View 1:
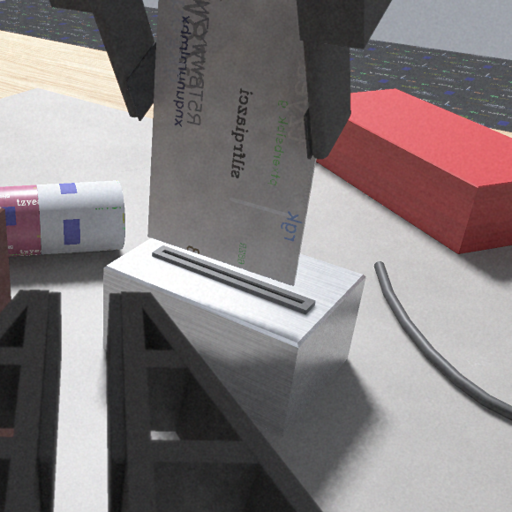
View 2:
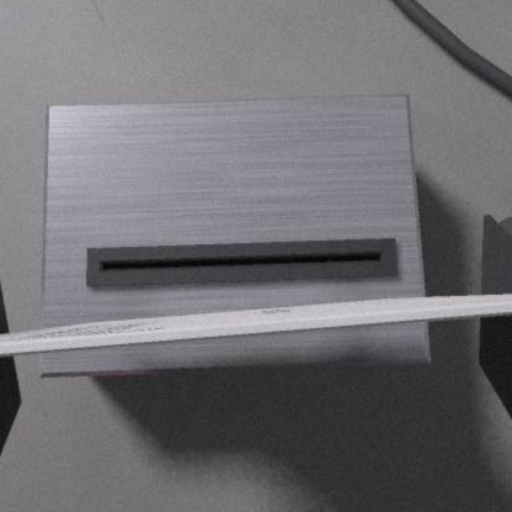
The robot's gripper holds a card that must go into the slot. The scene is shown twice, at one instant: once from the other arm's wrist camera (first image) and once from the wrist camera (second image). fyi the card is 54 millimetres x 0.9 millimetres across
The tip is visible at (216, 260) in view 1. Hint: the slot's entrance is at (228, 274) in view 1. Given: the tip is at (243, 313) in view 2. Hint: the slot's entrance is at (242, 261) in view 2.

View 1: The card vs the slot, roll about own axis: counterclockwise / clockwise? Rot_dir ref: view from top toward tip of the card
Counterclockwise
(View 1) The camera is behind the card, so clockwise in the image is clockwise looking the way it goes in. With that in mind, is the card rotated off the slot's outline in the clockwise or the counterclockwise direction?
It's rotated off in the counterclockwise direction.
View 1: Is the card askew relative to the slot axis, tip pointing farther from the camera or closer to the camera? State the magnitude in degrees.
Farther, 0.3°
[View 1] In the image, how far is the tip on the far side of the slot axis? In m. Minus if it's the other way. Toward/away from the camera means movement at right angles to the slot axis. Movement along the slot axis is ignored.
-0.0084
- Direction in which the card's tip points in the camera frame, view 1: [0.00, 0.86, 0.51]
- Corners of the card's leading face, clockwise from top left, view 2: (99, 322), (384, 299), (385, 304), (99, 327)
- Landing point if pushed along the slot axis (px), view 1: (214, 285)
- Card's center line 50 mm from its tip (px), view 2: (247, 318)
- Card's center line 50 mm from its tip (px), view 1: (231, 113)
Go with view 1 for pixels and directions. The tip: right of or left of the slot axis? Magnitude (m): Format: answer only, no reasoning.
Left, 0.0046 m
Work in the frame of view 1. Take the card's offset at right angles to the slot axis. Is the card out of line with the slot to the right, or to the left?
left
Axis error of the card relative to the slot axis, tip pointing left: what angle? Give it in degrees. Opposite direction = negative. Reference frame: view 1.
+0.2
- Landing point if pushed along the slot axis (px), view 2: (243, 312)
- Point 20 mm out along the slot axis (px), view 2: (243, 255)
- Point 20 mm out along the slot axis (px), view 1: (234, 223)
